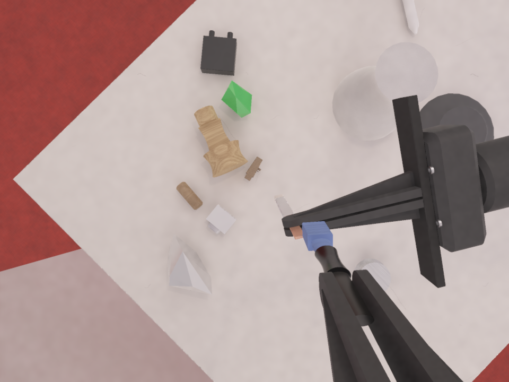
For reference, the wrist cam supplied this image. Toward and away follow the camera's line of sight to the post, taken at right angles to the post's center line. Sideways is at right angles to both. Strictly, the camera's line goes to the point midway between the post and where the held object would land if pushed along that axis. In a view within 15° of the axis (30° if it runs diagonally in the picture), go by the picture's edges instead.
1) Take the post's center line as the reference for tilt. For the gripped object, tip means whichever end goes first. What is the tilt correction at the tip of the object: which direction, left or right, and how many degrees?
Left, 3.0°
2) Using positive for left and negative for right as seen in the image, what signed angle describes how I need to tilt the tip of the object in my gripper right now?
3.0°
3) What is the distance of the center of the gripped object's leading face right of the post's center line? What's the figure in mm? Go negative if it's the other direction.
9.1
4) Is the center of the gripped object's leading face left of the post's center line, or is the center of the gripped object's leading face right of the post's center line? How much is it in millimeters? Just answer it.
right, 9.1 mm
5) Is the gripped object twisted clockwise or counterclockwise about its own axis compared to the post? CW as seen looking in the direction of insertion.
clockwise
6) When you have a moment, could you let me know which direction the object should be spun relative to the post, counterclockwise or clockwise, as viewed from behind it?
Counterclockwise
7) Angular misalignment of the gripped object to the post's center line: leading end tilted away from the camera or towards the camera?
towards
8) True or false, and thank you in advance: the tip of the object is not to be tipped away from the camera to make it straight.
False
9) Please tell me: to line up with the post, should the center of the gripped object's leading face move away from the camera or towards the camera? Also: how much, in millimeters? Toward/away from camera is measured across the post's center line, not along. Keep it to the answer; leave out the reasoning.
away, 0.3 mm
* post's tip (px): [300, 237]
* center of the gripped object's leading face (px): [313, 229]
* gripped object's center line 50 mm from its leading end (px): [333, 268]
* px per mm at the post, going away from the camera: 1.6
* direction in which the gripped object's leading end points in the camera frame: [-0.01, -0.24, 0.97]
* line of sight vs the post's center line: 20.7 degrees
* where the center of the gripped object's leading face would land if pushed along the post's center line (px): [313, 228]
